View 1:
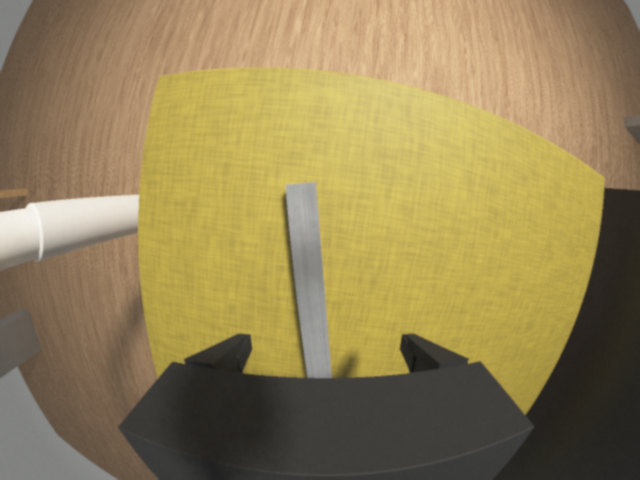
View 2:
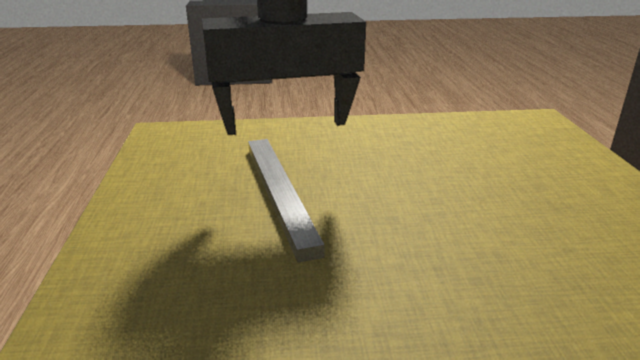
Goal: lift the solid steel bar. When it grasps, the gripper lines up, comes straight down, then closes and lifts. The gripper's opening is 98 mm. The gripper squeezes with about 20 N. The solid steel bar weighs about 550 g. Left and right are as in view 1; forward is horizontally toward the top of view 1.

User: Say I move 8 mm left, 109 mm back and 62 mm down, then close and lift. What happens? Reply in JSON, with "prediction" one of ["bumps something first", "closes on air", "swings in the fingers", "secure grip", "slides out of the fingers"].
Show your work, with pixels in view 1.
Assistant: Open fingertips: (271, 391) and (363, 393)
Their height above the table: 7 mm
Way in: clear.
The fingers overlap it by 7 mm from their tips.
Width at the pads: 23 mm
Once gripped, the pads press on it head-on.
Weight: about 550 g
Center of mass: (313, 315), 99 mm horizontally from the middle of where it's gripped
That's more twist than the pads can resist.
Answer: {"prediction": "swings in the fingers"}

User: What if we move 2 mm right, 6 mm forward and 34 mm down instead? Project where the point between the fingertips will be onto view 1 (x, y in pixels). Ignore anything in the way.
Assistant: (329, 313)

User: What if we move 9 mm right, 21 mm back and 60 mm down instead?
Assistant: (336, 326)
